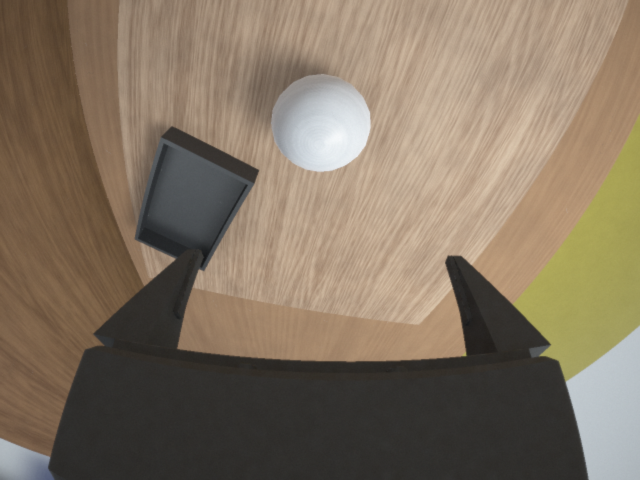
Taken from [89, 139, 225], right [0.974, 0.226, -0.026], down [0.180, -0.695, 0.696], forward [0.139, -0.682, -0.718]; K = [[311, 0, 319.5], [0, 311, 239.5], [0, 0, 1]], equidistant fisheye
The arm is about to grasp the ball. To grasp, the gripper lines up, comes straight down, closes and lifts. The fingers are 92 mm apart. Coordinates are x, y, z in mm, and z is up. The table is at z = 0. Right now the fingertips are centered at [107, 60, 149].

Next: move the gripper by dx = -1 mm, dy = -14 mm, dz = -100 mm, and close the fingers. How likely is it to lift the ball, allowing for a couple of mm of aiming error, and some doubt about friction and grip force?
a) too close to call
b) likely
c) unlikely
c

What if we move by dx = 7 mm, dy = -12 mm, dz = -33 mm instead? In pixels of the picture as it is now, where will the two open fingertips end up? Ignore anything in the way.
[238, 222] and [429, 226]

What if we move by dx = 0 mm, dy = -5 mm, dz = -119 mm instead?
[257, 131] and [392, 133]

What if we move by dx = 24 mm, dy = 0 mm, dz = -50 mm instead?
[279, 187] and [458, 194]

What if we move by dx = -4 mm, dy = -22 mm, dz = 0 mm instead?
[197, 284] and [413, 291]
